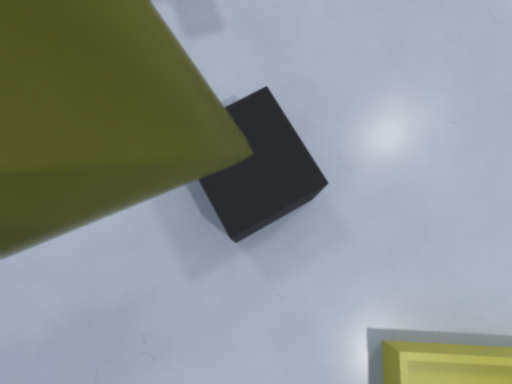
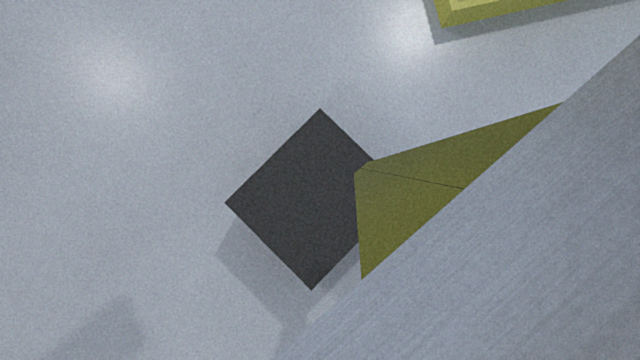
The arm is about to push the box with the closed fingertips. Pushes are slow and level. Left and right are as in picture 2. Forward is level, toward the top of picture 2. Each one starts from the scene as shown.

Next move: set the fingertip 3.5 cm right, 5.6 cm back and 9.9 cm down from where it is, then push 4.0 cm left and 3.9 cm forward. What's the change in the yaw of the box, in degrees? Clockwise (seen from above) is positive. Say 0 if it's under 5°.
0

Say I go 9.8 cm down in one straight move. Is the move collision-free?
No

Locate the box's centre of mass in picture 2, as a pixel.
(316, 200)

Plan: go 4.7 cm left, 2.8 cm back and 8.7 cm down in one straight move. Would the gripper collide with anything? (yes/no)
yes

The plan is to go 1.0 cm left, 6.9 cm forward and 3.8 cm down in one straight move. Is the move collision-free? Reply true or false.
true
